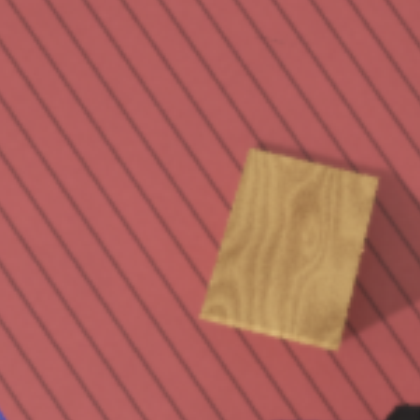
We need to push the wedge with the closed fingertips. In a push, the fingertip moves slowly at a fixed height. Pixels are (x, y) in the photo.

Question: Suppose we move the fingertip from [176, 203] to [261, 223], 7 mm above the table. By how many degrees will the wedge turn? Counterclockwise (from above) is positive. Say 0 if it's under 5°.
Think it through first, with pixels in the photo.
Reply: In the photo, it goes mostly right.
The center of mass is at [287, 268].
The push's line passes above the center of mass.
Pushing right, above the center of mass, turns it clockwise.
Answer: -18
